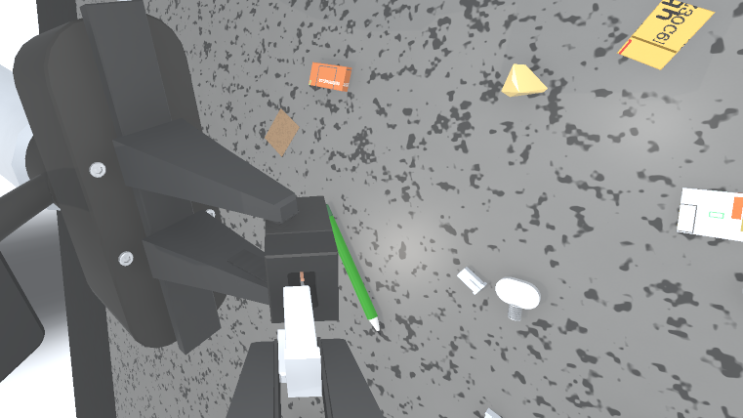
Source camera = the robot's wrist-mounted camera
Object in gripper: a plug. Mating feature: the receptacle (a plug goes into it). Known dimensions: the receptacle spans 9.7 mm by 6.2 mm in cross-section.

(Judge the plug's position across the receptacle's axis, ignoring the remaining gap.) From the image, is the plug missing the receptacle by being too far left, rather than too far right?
Yes
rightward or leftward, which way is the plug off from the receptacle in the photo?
leftward
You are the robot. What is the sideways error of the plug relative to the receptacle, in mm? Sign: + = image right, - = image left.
-1.4 mm
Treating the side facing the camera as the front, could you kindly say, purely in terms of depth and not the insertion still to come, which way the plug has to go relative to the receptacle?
Toward the front
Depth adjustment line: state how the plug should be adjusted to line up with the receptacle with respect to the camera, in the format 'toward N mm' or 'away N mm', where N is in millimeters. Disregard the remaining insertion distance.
toward 2.2 mm
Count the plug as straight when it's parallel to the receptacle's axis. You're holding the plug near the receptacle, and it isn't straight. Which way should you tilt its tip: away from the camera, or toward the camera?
away
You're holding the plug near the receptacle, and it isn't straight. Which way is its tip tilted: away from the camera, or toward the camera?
toward
